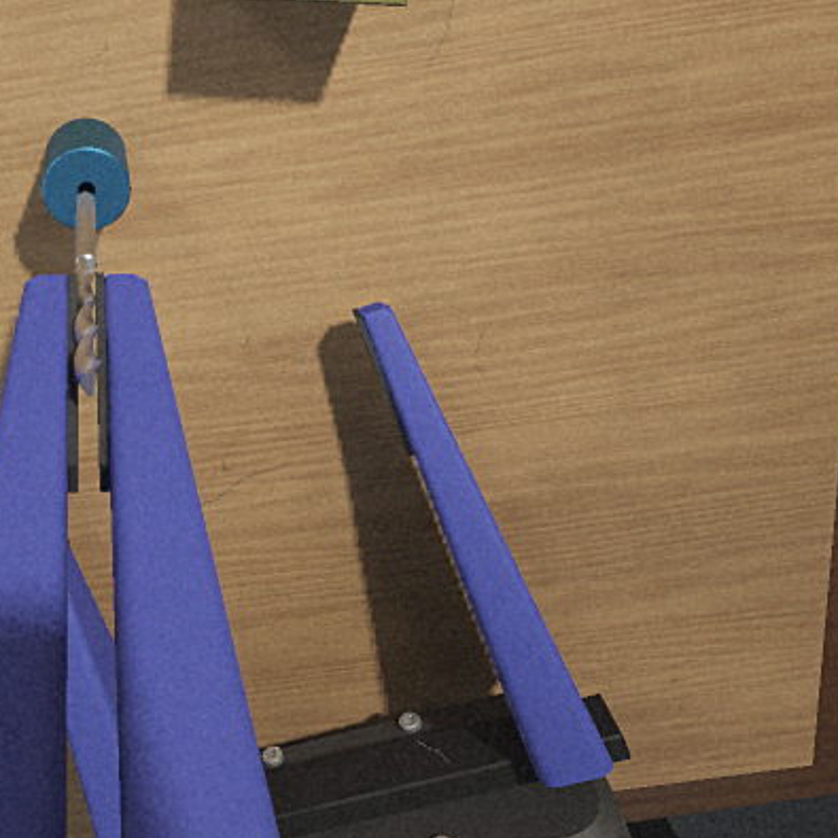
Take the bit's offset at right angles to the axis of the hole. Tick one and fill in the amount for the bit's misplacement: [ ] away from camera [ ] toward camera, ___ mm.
Toward camera, 1.7 mm
